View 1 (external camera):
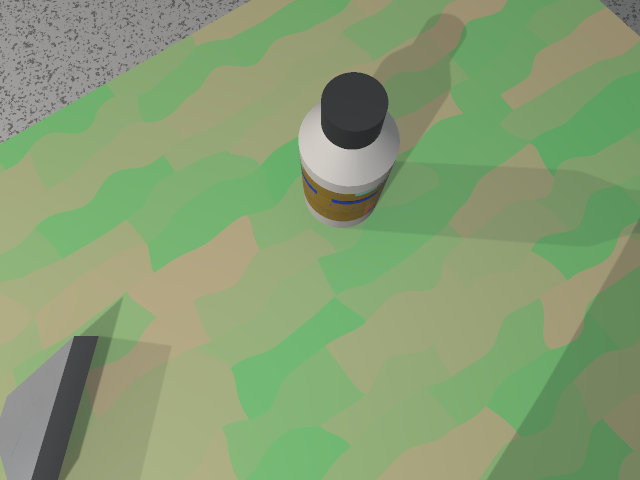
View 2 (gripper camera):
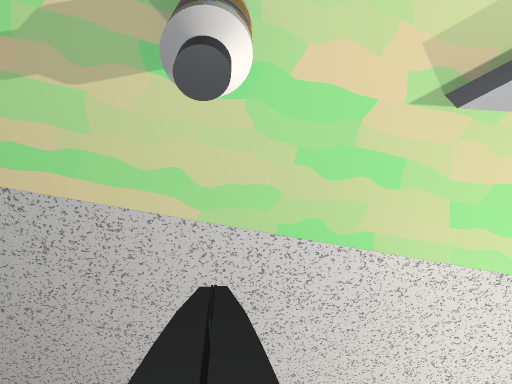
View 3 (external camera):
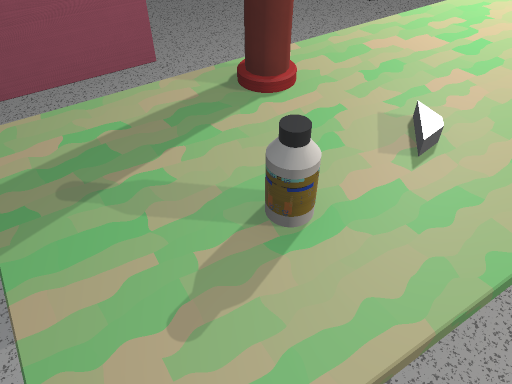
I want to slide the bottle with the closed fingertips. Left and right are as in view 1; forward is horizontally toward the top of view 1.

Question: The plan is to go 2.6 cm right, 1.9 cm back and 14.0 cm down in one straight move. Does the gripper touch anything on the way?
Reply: Yes.
